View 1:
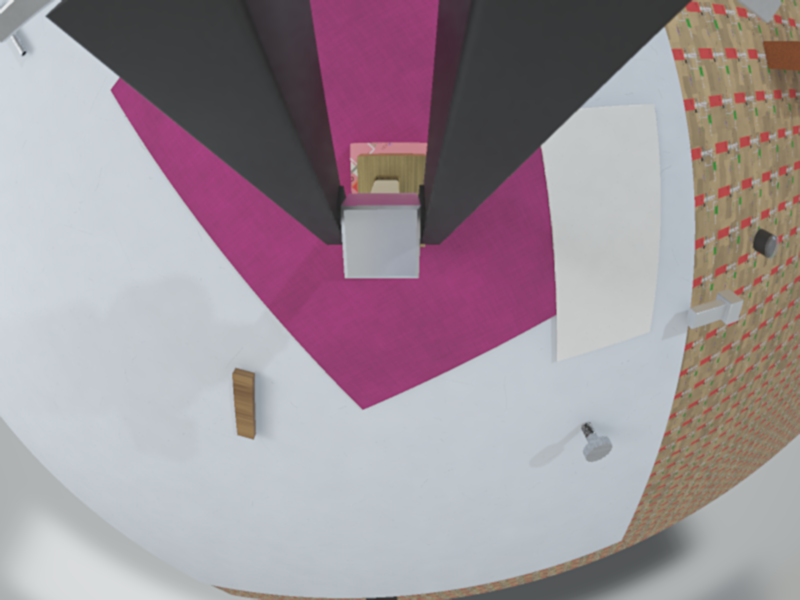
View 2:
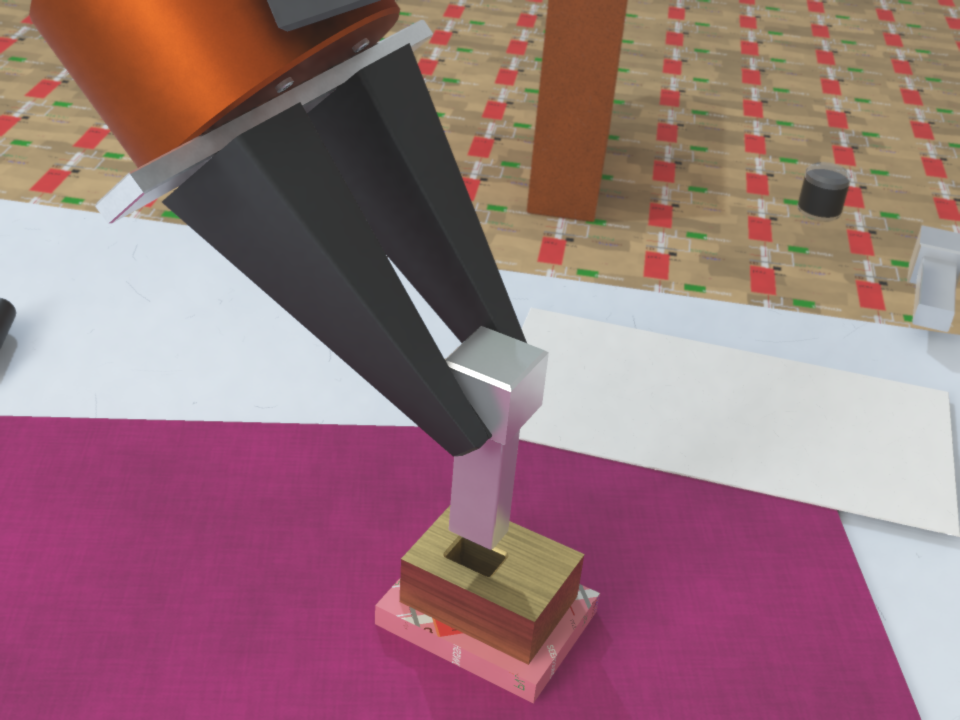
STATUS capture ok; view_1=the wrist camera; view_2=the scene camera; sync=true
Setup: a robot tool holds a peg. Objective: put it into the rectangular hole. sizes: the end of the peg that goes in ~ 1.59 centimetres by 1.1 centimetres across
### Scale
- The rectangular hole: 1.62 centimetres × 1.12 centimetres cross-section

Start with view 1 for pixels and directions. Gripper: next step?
It's lined up and straight, so slide it straight in.
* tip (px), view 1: (386, 197)
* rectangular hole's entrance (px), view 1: (387, 192)
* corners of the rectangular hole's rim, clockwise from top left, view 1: (375, 177), (398, 176), (398, 208), (376, 208)
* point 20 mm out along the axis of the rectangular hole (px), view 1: (386, 201)
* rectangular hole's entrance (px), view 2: (476, 554)
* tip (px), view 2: (478, 529)
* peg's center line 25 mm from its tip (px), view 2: (484, 468)
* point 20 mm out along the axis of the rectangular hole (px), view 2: (480, 507)
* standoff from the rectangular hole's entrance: 10.9 mm
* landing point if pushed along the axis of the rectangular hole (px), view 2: (476, 554)
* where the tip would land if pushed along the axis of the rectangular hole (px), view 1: (387, 192)

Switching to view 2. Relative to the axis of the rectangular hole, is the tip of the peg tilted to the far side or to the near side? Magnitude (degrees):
0 deg
